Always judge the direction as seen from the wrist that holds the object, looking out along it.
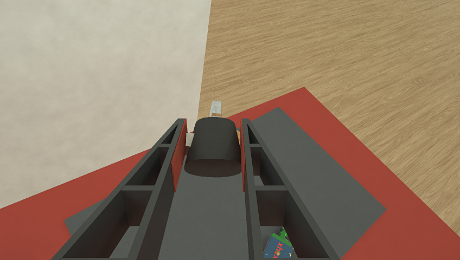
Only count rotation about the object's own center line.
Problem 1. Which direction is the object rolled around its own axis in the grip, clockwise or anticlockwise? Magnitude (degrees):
clockwise, 10°
